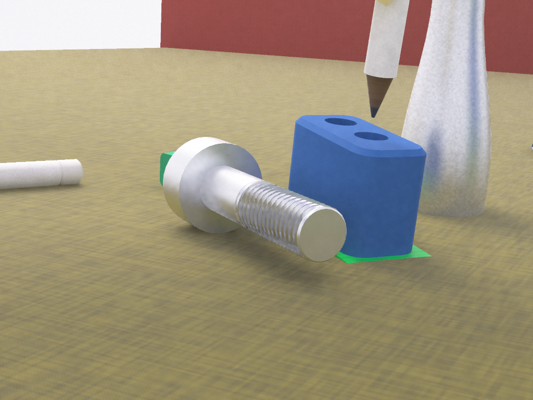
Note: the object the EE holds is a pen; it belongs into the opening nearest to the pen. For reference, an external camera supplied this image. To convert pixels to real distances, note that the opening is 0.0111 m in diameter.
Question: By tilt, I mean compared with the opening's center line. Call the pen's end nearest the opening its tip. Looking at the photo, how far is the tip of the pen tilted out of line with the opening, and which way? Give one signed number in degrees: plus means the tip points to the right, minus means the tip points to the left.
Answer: -2°
